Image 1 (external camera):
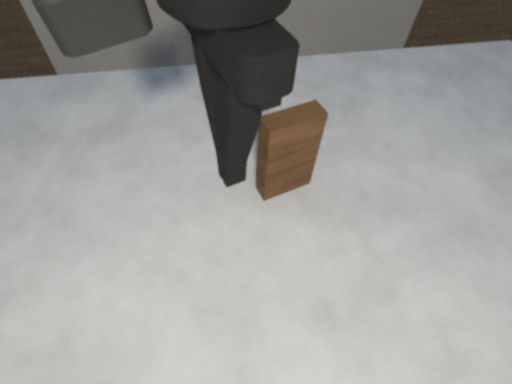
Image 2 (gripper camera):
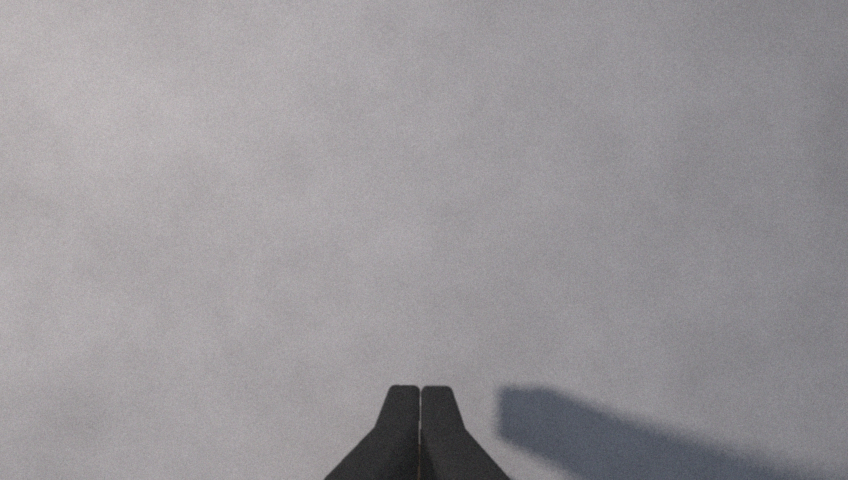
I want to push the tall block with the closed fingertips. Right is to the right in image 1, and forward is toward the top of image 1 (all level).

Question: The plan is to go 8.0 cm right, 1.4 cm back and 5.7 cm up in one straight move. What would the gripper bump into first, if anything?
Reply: The tall block
